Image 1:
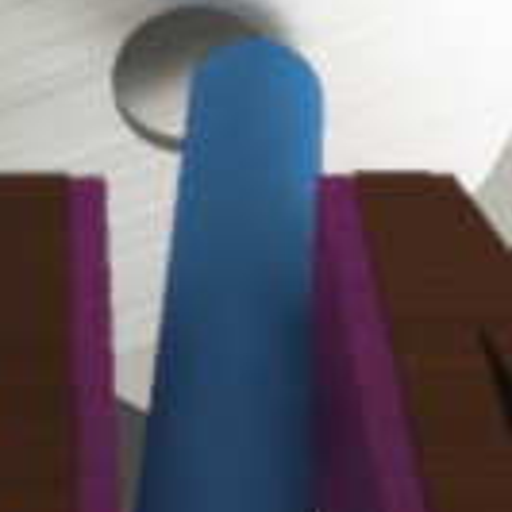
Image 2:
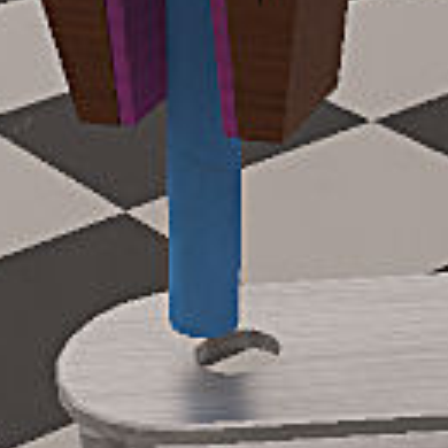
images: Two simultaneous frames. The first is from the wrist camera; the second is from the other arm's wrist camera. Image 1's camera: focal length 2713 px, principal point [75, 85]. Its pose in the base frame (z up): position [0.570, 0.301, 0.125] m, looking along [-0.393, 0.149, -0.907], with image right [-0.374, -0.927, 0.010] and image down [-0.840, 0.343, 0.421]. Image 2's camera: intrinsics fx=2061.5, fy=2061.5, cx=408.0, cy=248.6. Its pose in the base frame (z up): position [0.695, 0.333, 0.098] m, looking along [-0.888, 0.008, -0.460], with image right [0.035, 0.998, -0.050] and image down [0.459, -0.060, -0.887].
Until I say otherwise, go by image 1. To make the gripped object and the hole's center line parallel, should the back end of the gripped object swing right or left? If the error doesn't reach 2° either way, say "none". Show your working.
Leading end at [256, 100]
30 mm back along its center line: [234, 396]
If it were straight, that would be at [305, 397]
The difference has a component of 70.3 px left
At about 23.24 px/mm, that's 70.3 / 23.24 = 3.0 mm
Its back end leans asin(3.0 / 30) = 6° that way, so its leading end points right
=> Right
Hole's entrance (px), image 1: [193, 81]
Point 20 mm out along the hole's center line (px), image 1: [214, 257]
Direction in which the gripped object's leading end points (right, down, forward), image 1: [0.09, -0.42, 0.90]
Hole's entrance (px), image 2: [237, 350]
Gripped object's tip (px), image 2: [204, 319]
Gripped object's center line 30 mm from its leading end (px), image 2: [204, 52]
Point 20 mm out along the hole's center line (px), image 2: [219, 176]
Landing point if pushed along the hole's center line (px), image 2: [207, 349]
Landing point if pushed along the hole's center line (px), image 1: [251, 73]
